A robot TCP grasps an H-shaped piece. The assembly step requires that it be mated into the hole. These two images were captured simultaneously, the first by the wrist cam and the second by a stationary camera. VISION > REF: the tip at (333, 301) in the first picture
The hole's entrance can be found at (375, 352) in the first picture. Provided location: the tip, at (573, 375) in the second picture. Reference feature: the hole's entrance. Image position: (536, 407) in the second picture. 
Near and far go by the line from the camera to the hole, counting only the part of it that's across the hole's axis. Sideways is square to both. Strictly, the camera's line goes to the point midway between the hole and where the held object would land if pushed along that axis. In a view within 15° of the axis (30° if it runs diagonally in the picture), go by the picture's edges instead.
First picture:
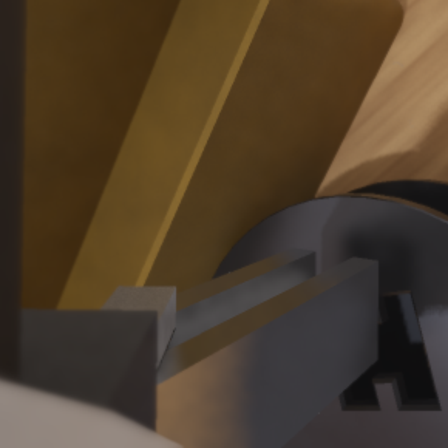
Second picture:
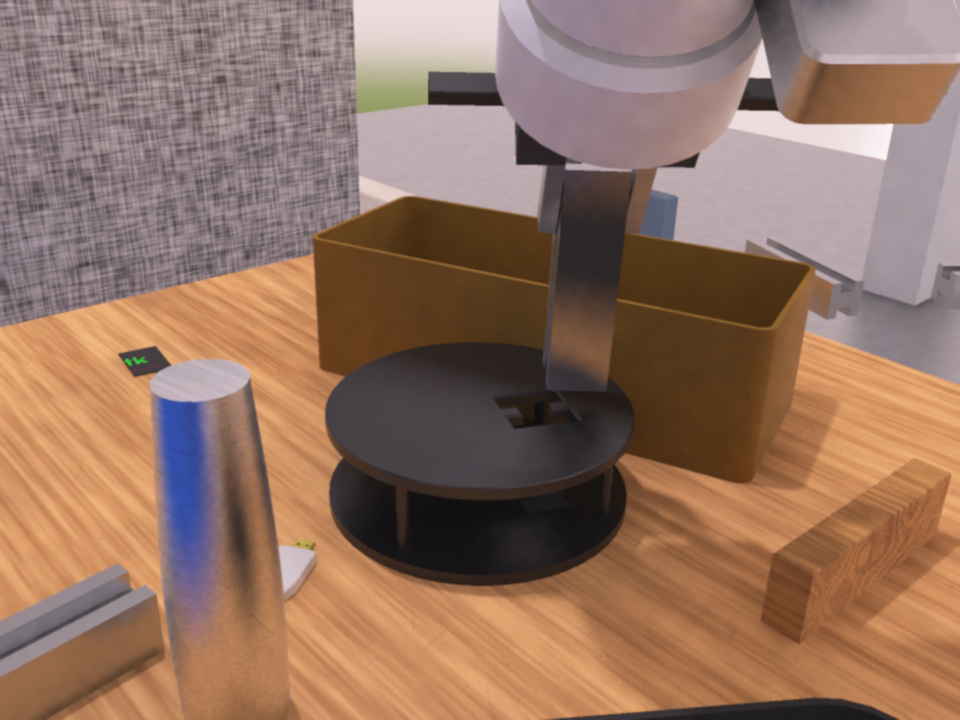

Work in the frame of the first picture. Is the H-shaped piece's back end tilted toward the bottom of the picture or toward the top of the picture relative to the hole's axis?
down
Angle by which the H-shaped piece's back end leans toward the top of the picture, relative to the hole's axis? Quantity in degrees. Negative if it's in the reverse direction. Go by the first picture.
-2
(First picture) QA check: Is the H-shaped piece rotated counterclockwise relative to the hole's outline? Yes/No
No
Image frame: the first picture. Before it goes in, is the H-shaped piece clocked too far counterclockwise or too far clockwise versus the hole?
clockwise
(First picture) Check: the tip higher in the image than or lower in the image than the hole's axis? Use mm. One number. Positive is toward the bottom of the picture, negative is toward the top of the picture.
-15.5
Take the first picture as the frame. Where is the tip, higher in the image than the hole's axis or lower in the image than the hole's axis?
higher
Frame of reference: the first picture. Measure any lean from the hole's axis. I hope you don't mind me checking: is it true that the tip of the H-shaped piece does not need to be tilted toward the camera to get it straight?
No
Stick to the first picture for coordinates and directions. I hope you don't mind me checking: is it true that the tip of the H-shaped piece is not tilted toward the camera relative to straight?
Yes
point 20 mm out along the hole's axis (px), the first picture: (336, 380)
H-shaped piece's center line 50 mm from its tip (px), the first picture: (215, 373)
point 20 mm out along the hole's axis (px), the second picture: (538, 363)
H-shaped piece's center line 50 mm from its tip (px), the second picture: (584, 263)
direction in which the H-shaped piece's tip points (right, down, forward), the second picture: [-0.04, 0.87, 0.50]
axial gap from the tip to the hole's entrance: 12.2 mm
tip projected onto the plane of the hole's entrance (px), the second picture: (571, 402)
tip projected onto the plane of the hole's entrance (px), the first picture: (356, 289)
